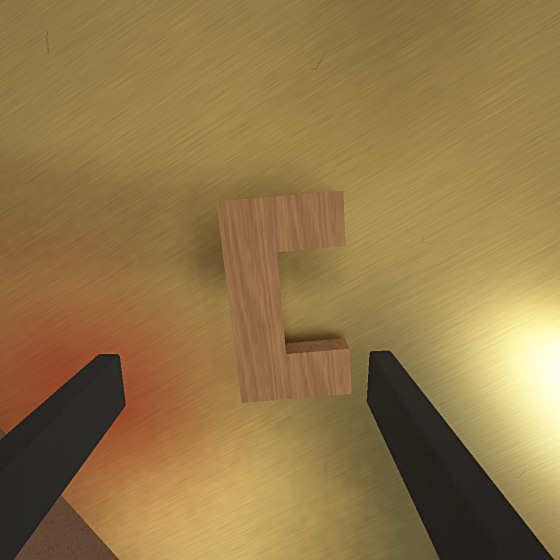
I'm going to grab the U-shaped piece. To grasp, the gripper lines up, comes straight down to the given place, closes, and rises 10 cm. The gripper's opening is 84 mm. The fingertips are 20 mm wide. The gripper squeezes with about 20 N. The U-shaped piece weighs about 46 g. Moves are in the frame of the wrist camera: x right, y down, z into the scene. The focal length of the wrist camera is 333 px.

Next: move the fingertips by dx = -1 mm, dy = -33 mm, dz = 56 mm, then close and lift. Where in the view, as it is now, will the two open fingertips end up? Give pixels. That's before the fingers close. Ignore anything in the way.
(172, 283) and (335, 281)

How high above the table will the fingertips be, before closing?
19 mm

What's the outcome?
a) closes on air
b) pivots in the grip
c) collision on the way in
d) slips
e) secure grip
a
